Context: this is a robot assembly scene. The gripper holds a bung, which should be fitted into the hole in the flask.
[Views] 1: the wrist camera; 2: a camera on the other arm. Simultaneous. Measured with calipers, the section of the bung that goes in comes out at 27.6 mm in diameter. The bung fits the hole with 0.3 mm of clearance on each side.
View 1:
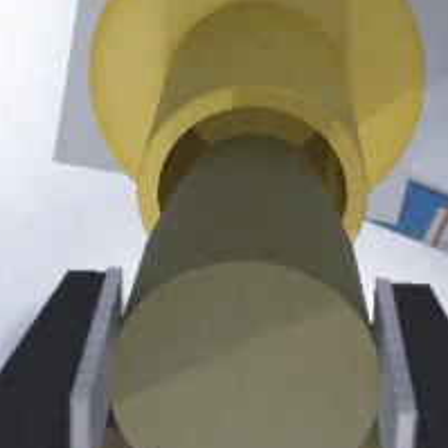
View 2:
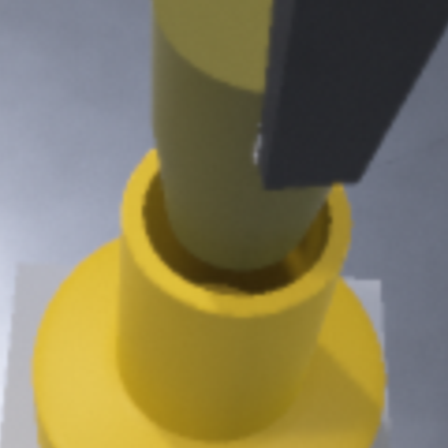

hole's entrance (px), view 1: [252, 195]
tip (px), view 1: [252, 198]
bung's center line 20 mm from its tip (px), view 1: [249, 267]
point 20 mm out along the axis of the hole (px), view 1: [249, 262]
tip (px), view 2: [237, 209]
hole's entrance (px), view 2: [236, 214]
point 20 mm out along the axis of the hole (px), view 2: [252, 132]
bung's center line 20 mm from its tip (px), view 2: [252, 127]
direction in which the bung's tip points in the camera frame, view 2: [-0.01, 0.49, 0.87]
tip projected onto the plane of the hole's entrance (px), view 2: [236, 214]
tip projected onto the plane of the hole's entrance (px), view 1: [252, 195]
